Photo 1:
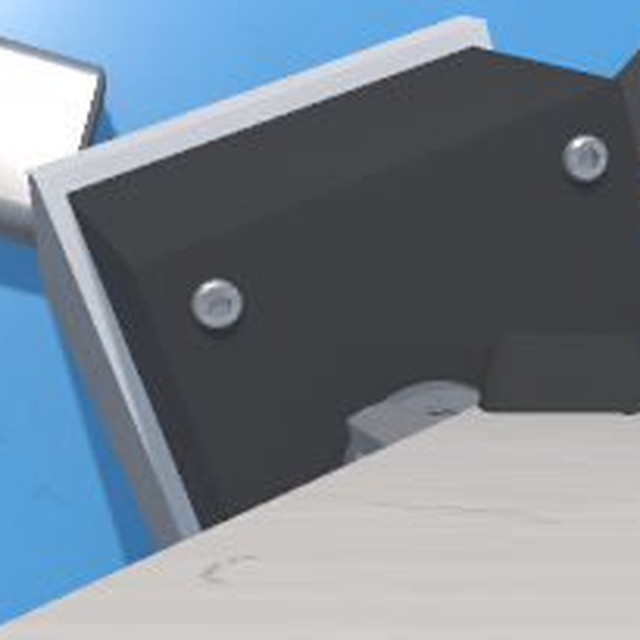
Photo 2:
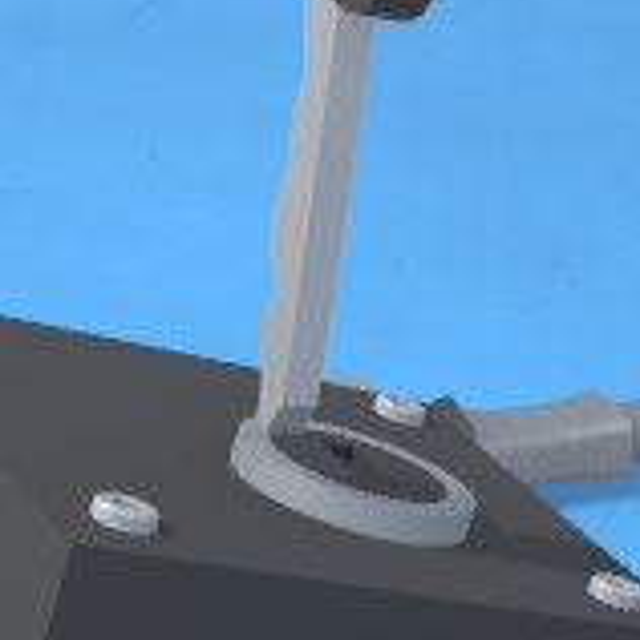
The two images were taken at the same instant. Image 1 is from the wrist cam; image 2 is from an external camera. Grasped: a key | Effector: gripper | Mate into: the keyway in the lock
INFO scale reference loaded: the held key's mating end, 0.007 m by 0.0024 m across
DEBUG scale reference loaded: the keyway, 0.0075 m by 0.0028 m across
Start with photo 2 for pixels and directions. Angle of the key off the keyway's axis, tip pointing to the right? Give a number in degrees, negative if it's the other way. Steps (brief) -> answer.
Tip at [278, 426]
20 mm back along its center line: [317, 149]
If it were straight, that would be at [362, 156]
The difference has a component of 44.1 px to the left
At about 16.01 px/mm, that's 44.1 / 16.01 = 2.8 mm
Its rear end leans asin(2.8 / 20) = 8° that way, so its tip points to the right
Final answer: 8
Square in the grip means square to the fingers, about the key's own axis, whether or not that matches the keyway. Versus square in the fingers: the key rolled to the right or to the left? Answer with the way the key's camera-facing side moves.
right
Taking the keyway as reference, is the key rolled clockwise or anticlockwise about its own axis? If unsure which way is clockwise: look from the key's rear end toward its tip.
clockwise
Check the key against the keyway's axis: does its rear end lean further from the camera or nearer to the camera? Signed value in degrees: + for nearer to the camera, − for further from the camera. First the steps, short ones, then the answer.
If it were straight, the key would be seen about 75° from end-on
It's seen about 69° from end-on
Its rear end leans 75 - 69 = 6° nearer to the camera, so its tip points further from the camera
Final answer: 6
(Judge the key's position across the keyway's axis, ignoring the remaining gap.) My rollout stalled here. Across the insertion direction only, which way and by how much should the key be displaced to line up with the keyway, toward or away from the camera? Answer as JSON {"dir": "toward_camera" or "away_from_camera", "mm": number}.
{"dir": "away_from_camera", "mm": 8.3}
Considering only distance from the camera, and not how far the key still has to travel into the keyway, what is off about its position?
It is too close to the camera
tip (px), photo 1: [380, 417]
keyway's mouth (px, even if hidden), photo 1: [440, 478]
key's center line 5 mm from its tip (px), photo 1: [395, 425]
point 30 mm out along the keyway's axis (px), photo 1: [582, 607]
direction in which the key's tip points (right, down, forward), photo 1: [-0.35, -0.13, 0.93]
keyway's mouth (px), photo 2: [359, 465]
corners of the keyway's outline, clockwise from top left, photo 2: [320, 442], [354, 448], [399, 488], [365, 482]
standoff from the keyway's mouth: 3.0 mm
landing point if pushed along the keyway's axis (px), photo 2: [265, 466]
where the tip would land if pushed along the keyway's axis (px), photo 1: [368, 407]
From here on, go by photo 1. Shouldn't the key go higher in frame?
No
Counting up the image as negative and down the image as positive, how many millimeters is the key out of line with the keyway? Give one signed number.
-7.8 mm
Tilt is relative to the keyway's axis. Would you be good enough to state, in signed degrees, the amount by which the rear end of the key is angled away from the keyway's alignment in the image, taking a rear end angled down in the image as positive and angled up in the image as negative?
-9°
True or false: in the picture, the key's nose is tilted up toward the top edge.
False
